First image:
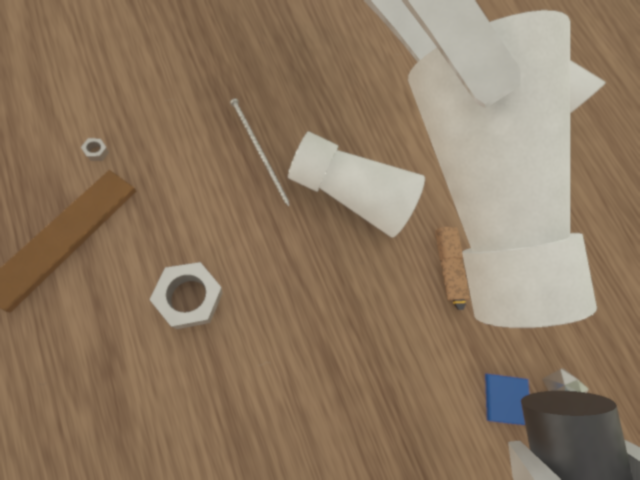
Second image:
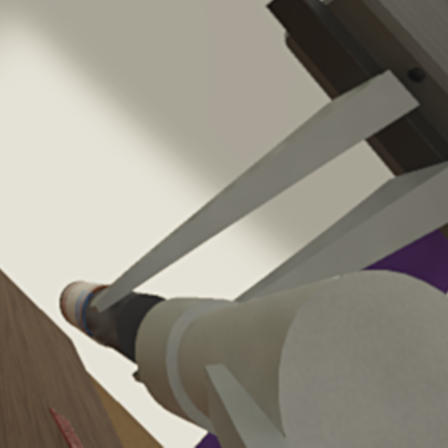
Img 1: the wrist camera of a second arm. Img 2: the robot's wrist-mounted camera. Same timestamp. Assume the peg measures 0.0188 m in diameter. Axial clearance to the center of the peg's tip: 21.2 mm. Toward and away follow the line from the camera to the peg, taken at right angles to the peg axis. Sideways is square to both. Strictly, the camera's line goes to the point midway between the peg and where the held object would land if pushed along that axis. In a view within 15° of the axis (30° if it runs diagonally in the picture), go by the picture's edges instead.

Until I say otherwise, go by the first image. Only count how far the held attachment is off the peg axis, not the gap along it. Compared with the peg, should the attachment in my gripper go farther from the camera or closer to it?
It should go farther from the camera.

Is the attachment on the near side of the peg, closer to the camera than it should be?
Yes

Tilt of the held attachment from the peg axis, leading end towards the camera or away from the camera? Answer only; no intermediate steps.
away

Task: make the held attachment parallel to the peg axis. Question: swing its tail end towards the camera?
no

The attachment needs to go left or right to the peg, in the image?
Right
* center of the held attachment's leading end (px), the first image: (531, 311)
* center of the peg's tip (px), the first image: (565, 401)
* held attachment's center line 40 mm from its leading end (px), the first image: (499, 147)
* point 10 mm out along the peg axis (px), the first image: (556, 357)
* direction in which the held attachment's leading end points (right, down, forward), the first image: [0.19, 0.98, 0.00]
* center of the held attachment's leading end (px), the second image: (188, 356)
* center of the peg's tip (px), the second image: (152, 331)
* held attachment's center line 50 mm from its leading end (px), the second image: (342, 395)
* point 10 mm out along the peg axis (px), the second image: (162, 335)
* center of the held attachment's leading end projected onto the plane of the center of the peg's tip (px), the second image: (163, 345)
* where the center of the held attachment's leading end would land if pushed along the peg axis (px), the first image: (549, 404)

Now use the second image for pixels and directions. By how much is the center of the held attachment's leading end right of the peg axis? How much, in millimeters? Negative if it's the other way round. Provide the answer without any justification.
2.6

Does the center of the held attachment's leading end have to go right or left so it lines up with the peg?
left
